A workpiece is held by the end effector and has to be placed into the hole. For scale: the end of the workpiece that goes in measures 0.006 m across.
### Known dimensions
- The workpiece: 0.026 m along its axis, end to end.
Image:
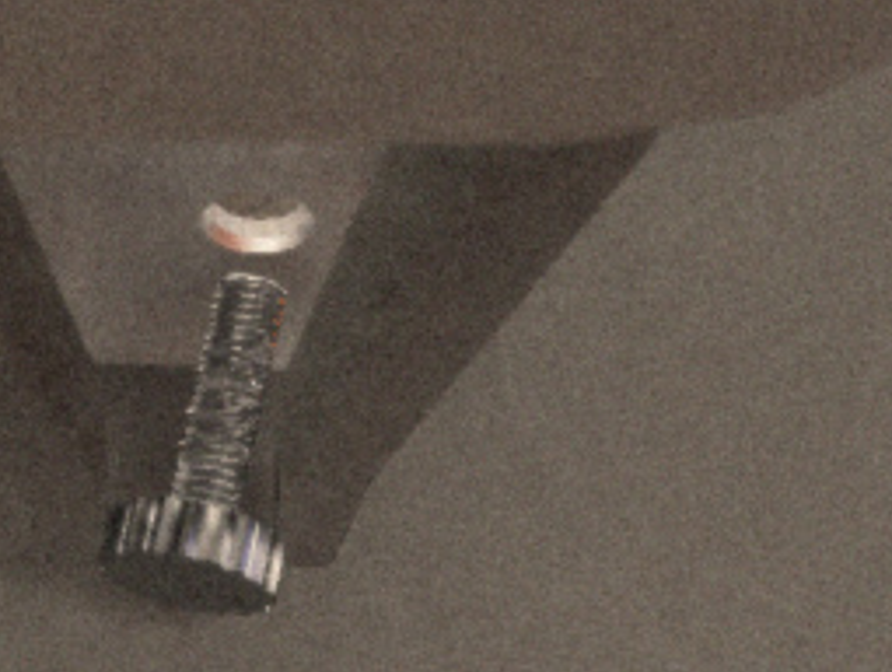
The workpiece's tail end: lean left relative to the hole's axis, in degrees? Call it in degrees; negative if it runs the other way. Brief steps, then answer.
Tip at [252, 289]
20 mm back along its center line: [202, 512]
If it were straight, that would be at [243, 512]
The difference has a component of 40.9 px left
At about 12.65 px/mm, that's 40.9 / 12.65 = 3.2 mm
Its tail end leans asin(3.2 / 20) = 9° that way, so its tip points right
=> 9

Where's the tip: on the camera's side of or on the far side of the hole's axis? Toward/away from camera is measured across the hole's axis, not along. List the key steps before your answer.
Tip at [252, 289], hole at [257, 223]
Gap along the axis ≈ 2.1 mm
Pushed straight in, it lands at [253, 266]
Its miss has a component of 43.3 px away from the camera
Scale that way ≈ 6.36 px/mm
Offset = 43.3 / 6.36 = 6.8 mm
=> Far side

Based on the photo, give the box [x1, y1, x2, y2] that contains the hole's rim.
[212, 199, 303, 247]

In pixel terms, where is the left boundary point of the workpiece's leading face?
[217, 282]

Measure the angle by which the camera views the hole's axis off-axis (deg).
59 degrees

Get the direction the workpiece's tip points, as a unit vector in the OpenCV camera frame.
[0.21, -0.93, 0.31]

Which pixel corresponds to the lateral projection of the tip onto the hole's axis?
[256, 246]
